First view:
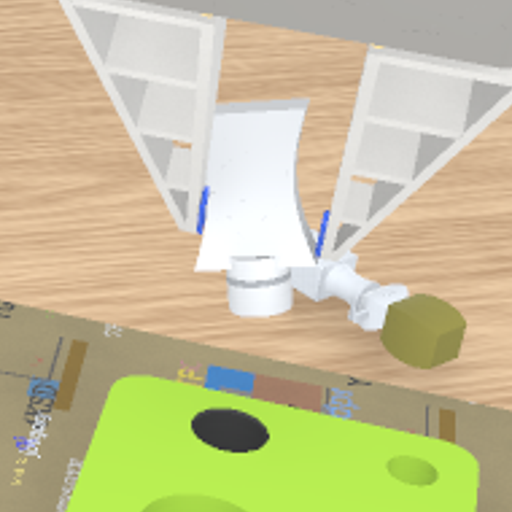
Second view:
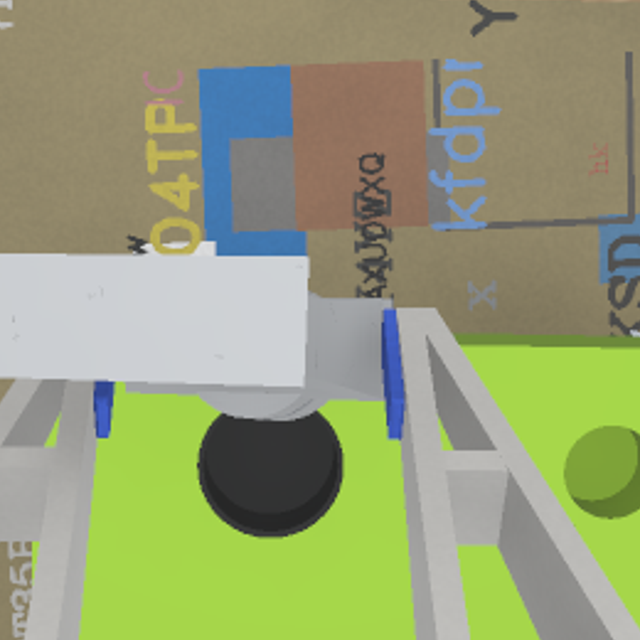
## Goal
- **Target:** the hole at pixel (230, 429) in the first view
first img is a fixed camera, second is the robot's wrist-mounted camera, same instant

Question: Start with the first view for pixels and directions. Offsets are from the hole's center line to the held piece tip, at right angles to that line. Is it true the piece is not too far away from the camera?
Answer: No
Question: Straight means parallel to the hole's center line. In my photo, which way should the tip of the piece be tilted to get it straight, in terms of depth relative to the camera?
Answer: Away from the camera
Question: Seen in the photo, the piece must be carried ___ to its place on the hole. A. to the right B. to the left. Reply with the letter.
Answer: B
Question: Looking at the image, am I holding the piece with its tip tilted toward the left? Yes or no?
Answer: No
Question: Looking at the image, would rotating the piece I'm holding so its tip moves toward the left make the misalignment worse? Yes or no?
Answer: No
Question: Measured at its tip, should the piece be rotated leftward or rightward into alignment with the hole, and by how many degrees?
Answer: Leftward, 15.2°
